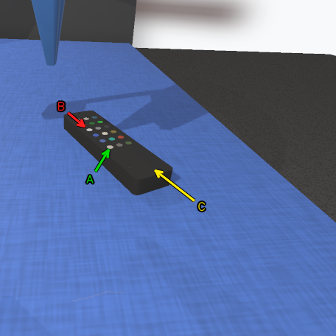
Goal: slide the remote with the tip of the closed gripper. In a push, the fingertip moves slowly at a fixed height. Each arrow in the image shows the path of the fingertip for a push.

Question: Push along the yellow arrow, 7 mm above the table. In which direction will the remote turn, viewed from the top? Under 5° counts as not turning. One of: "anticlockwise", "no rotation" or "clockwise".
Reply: no rotation
